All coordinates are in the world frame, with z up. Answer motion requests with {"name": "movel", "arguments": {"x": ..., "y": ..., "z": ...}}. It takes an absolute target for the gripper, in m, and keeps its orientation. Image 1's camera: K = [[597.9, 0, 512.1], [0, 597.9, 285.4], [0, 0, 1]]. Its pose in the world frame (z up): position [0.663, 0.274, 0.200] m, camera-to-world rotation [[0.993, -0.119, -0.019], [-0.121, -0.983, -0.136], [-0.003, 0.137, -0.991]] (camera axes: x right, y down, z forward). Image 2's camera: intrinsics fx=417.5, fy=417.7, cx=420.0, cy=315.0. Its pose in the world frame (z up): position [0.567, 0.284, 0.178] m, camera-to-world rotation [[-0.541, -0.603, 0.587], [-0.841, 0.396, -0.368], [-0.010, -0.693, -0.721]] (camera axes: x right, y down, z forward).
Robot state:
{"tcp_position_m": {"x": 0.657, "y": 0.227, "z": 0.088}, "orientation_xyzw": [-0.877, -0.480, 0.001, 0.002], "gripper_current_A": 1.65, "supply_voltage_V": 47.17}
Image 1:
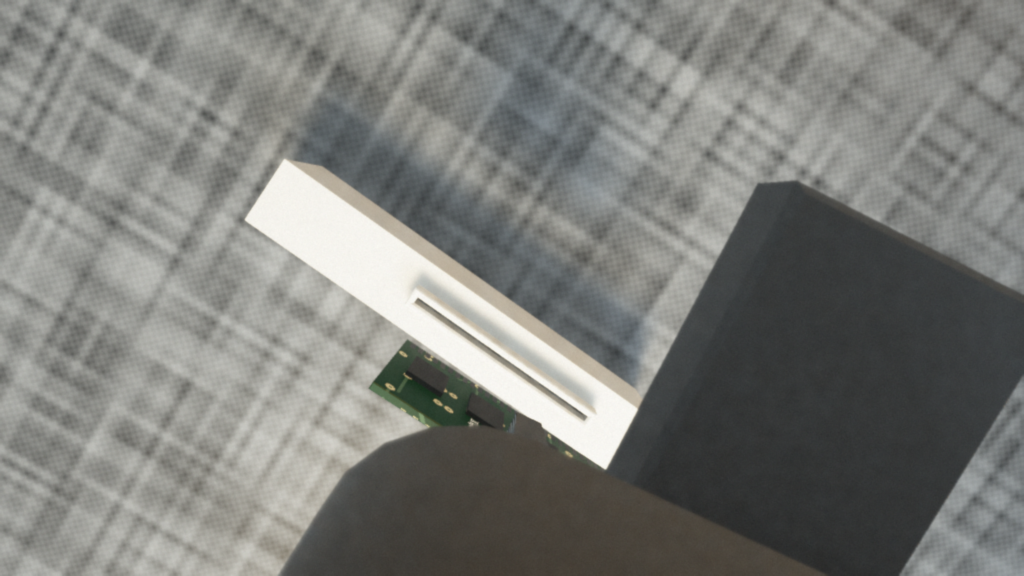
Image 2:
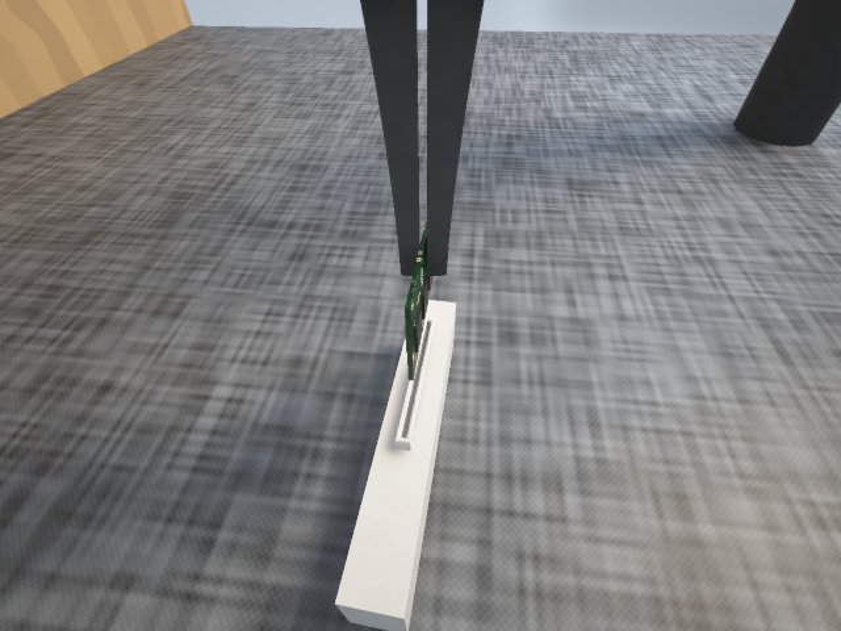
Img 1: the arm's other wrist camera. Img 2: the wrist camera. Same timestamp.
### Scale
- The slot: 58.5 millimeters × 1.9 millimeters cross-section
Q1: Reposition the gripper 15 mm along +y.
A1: {"name": "movel", "arguments": {"x": 0.657, "y": 0.242, "z": 0.088}}
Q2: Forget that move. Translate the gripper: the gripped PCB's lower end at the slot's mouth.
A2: {"name": "movel", "arguments": {"x": 0.655, "y": 0.232, "z": 0.059}}
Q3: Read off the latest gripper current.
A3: 1.65 A
